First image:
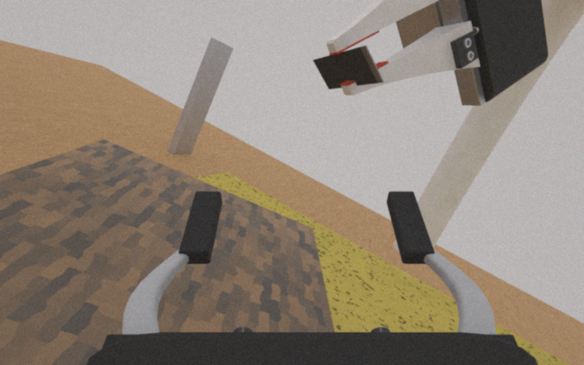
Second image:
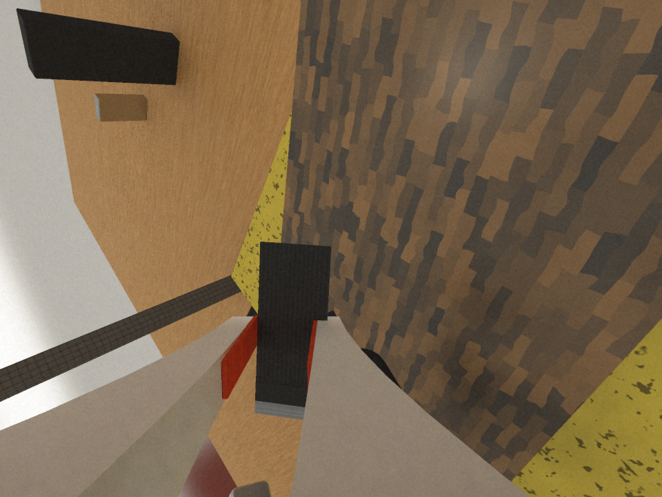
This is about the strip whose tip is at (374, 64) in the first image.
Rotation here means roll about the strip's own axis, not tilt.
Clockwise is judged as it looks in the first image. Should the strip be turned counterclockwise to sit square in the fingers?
no

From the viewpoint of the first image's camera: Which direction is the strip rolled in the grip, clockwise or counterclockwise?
counterclockwise

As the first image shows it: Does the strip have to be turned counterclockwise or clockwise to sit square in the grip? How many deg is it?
8° clockwise

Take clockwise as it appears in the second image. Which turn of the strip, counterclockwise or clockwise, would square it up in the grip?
counterclockwise
